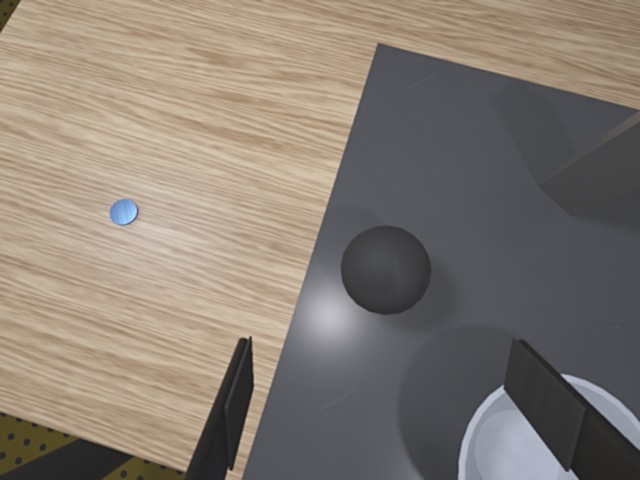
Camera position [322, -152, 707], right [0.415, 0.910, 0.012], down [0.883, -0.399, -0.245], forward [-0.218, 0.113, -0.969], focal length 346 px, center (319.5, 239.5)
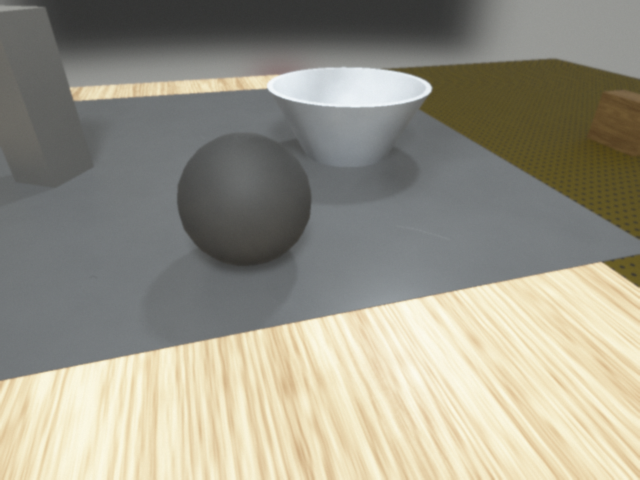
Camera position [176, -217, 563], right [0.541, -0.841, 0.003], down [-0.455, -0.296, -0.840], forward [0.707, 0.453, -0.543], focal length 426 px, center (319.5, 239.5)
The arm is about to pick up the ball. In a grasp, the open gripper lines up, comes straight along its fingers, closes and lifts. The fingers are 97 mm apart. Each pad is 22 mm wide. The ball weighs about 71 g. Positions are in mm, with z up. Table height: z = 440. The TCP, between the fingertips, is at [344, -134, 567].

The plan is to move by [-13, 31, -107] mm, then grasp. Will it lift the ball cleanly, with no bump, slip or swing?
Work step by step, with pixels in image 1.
Open fingertips: [314, 309] and [452, 310]
Their height above the table: 20 mm
Way in: clear.
The fingers overlap it by 20 mm from their tips.
They meet a corner or a slope.
That's too steep for friction to hold.
Answer: No.
